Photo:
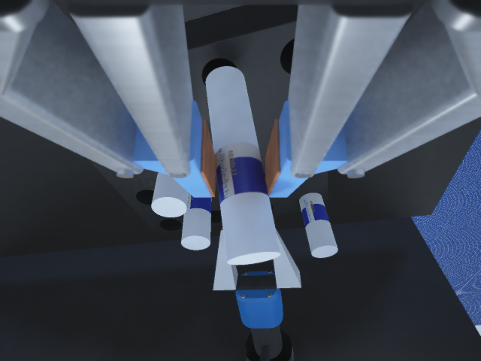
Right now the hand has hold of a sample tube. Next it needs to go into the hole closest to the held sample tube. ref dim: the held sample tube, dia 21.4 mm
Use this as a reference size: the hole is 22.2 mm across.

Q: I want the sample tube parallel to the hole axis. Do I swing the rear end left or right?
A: Left
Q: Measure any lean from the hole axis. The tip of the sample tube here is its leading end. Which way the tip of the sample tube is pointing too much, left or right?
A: It points too much to the left.
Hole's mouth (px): [220, 76]
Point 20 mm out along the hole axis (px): [220, 95]
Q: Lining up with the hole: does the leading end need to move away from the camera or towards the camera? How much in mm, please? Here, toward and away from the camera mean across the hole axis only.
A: Away, 5.0 mm
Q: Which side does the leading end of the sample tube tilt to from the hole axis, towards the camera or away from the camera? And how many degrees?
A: Towards, 14.5°
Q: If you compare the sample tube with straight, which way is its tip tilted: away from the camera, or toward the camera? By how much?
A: Toward the camera, 14.5 degrees
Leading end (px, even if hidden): [225, 80]
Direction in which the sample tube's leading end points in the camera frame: [-0.14, -0.89, 0.44]
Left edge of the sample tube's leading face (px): [207, 82]
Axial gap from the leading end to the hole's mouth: 13.9 mm
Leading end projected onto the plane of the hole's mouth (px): [224, 68]
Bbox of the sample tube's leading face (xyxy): [207, 66, 242, 93]
